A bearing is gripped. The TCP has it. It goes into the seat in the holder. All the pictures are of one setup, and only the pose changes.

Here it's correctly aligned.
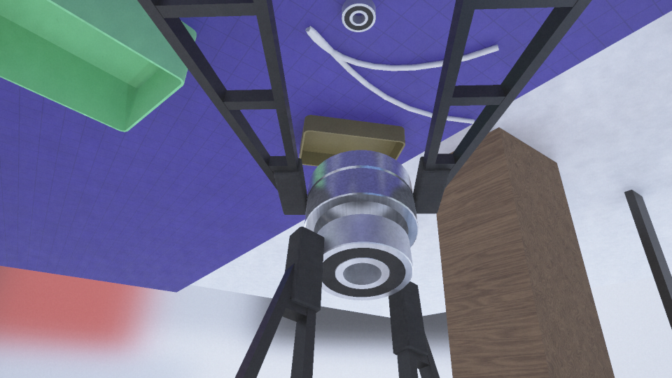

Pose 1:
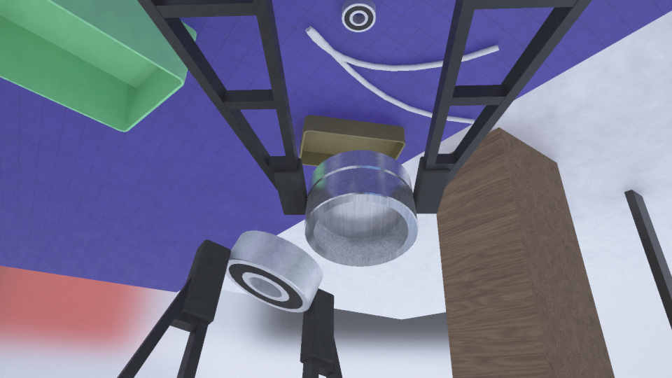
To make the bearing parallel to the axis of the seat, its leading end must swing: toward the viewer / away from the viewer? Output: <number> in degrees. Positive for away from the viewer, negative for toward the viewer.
9
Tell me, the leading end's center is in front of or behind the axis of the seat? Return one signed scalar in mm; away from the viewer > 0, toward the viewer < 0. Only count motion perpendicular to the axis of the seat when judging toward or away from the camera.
8.6
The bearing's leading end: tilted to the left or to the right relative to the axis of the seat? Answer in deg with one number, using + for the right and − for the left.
20
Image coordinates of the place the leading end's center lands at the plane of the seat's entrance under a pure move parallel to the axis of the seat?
[282, 244]
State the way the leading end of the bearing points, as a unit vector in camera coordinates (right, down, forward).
[0.37, -0.73, 0.58]
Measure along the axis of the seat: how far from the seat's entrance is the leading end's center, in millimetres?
6.9 mm

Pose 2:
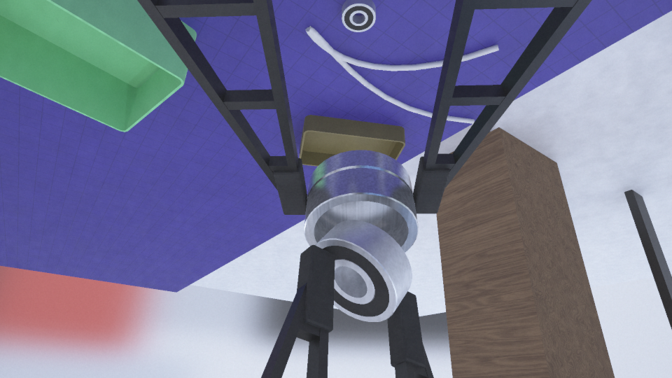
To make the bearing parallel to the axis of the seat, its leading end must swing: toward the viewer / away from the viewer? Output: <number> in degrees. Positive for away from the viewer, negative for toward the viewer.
-13
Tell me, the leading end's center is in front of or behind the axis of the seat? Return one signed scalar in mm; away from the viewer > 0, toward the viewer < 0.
2.9
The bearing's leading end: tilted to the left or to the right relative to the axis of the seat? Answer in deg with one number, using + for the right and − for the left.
31
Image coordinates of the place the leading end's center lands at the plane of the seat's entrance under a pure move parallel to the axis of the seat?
[366, 238]
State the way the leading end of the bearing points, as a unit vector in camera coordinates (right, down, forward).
[0.54, -0.46, 0.70]
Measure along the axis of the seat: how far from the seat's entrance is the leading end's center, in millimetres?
10.0 mm

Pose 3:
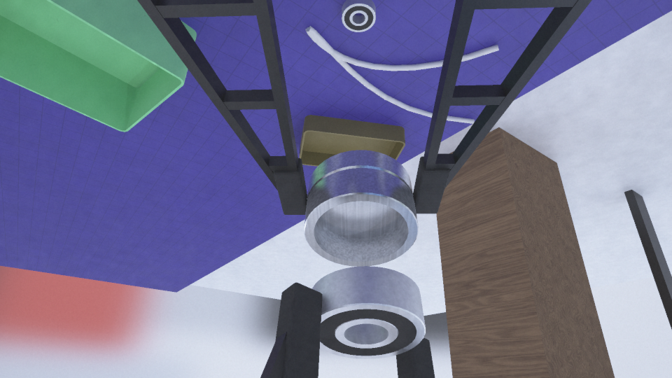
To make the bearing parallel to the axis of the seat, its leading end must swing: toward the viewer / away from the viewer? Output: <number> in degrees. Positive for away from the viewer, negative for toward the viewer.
0
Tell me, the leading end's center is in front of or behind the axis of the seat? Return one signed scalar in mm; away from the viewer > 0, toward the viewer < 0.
-2.7
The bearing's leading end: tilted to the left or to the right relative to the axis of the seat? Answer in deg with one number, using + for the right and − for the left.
0
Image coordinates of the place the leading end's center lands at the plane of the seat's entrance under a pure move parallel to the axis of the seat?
[362, 229]
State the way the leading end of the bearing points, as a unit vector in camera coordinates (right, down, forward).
[0.02, -0.69, 0.72]
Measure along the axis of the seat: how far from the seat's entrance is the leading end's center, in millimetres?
27.6 mm

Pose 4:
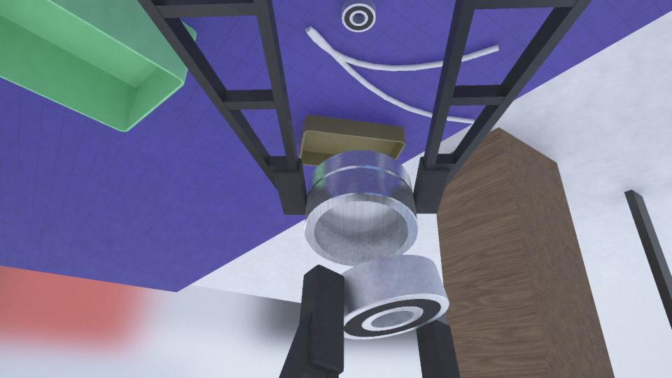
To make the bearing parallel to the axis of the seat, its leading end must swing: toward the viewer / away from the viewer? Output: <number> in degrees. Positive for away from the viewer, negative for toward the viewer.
10
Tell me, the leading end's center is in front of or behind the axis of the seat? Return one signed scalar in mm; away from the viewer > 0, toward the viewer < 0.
-6.6
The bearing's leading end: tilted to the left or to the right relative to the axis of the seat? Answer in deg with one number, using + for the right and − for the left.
-11
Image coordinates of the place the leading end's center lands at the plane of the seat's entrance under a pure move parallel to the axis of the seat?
[377, 220]
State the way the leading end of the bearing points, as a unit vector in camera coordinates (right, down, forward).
[-0.18, -0.79, 0.59]
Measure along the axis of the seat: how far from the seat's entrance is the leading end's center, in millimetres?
24.6 mm

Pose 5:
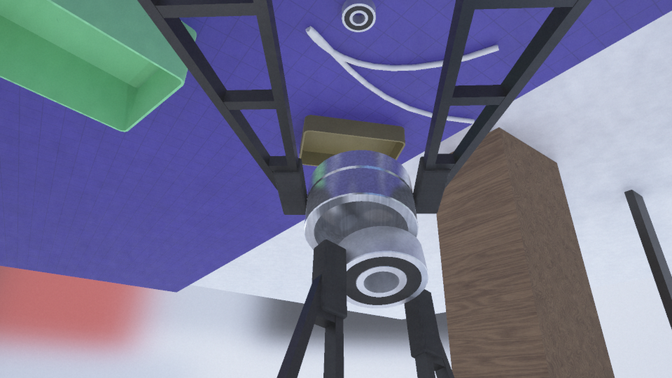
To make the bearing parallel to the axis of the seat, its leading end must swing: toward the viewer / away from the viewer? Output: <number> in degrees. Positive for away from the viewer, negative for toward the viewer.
-3
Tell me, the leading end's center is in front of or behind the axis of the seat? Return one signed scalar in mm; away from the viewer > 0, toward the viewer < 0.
11.6
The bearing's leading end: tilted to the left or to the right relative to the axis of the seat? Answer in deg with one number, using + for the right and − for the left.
-3
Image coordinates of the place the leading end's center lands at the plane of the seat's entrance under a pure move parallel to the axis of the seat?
[377, 252]
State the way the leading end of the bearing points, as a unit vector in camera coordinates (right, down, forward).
[-0.02, -0.65, 0.76]
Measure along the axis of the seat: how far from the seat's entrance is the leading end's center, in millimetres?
1.9 mm

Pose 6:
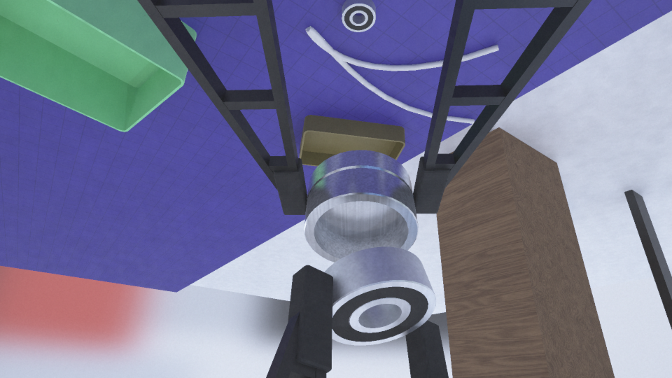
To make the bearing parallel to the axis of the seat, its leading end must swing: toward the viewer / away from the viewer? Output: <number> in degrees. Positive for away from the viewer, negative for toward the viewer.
-1
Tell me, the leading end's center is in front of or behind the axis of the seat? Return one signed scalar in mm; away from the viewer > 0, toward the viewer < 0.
-5.3
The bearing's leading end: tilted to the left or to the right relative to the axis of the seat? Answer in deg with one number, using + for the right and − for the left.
-11
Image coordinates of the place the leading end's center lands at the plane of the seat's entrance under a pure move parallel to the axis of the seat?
[367, 224]
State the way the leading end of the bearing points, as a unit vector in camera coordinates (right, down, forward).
[-0.17, -0.66, 0.74]
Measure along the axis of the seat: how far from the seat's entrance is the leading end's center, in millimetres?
23.9 mm

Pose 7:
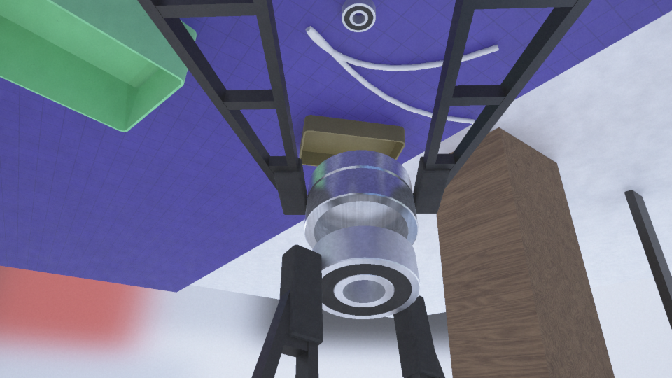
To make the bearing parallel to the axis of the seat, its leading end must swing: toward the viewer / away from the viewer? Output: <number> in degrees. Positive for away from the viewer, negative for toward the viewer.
0
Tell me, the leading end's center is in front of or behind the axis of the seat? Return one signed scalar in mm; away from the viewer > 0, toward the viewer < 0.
-6.6
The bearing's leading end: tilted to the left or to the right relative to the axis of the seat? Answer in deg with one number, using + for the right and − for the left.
0
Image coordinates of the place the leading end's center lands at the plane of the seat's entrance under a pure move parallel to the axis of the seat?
[361, 221]
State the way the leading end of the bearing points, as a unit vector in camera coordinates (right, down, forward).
[0.02, -0.69, 0.72]
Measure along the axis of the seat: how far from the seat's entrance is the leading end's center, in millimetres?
16.3 mm
